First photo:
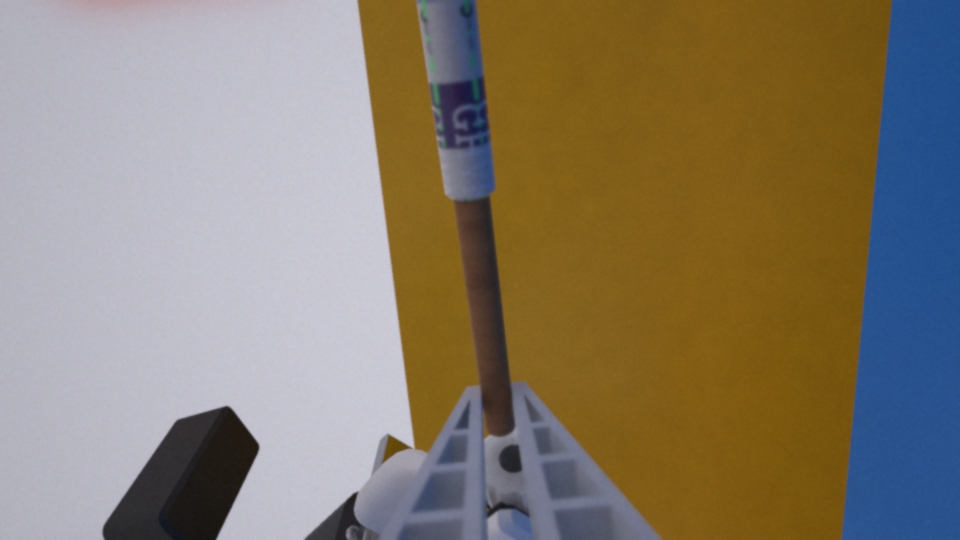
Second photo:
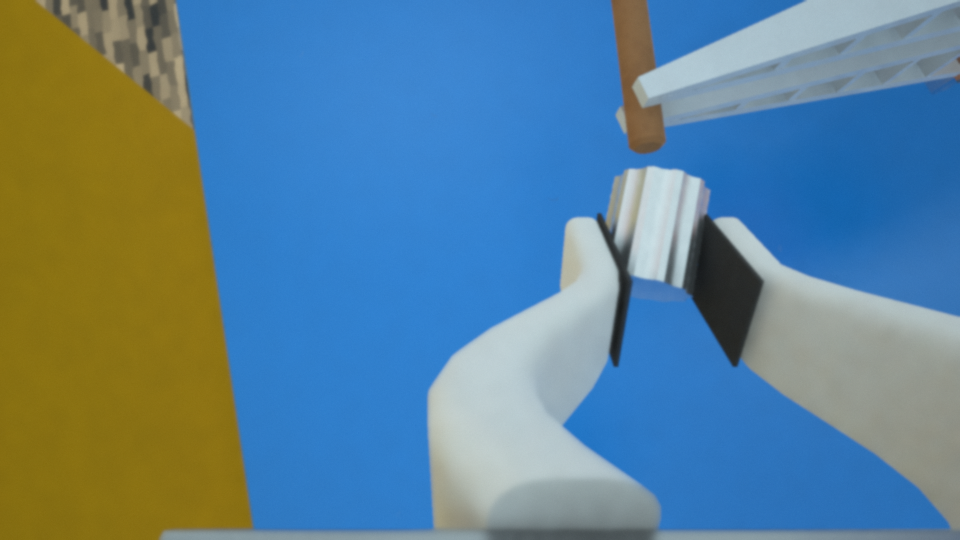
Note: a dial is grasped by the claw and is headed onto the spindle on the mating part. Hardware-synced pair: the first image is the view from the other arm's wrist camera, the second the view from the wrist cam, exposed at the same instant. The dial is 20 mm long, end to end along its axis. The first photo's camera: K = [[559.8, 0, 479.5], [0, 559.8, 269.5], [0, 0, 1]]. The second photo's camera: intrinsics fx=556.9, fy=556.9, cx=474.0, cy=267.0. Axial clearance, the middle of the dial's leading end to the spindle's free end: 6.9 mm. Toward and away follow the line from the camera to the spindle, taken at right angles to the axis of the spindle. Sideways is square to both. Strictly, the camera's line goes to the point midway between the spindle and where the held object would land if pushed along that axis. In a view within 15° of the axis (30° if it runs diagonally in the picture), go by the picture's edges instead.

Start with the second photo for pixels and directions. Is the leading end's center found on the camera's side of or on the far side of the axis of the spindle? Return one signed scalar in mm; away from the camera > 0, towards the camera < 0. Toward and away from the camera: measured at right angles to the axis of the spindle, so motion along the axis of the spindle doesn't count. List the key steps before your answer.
The second photo: leading end at (660, 187), spindle at (647, 148)
The first photo: leading end at (513, 458), spindle at (500, 429)
Let g be the gap along the axis, d the offset away from the second photo's camera, and s the offset to the right in the second photo
s ≈ 1.4 mm
In the second photo it looks 7.5 mm out along the axis: 0.92 g + 0.4 d = 7.5
In the first photo it looks 2.1 mm across the axis (right is positive): 0.9 d - 0.43 s = 2.1
Solving: g = 6.8 mm, d = 3.0 mm
=> 3.0
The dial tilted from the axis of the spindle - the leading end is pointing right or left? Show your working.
Leading end at (660, 187)
10 mm back along its center line: (651, 237)
If it were straight, that would be at (667, 238)
The difference has a component of 16.0 px left
At about 5.76 px/mm, that's 16.0 / 5.76 = 2.8 mm
Its back end leans asin(2.8 / 10) = 16° that way, so its leading end points right
=> right
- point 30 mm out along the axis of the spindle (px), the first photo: (512, 520)
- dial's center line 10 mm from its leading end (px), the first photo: (518, 478)
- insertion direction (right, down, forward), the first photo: [-0.11, -0.89, -0.44]
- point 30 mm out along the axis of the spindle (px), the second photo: (668, 307)
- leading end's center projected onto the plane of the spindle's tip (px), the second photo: (656, 153)
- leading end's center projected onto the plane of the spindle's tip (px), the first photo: (511, 435)
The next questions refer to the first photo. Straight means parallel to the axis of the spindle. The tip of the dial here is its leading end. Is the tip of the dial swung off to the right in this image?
No.
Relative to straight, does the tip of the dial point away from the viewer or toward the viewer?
toward
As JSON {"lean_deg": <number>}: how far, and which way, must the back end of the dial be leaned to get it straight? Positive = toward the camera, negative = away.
{"lean_deg": 17}
